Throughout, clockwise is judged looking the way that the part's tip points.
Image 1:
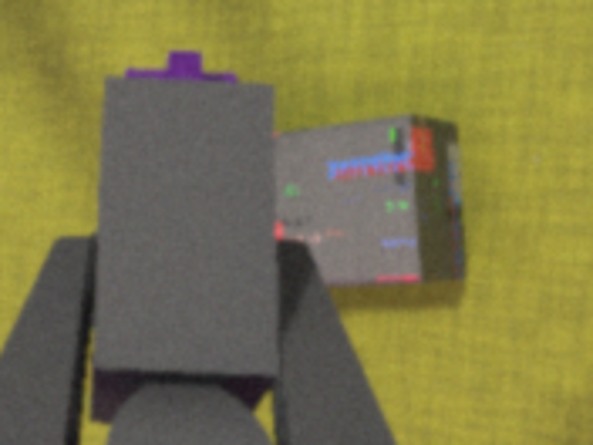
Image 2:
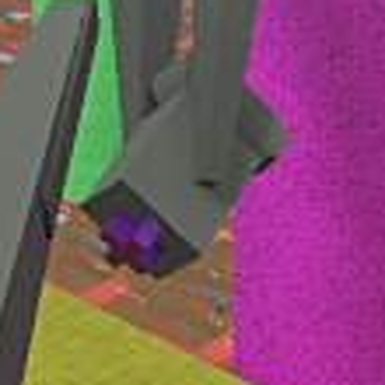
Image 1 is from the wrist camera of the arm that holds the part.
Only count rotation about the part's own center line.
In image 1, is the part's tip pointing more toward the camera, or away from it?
away
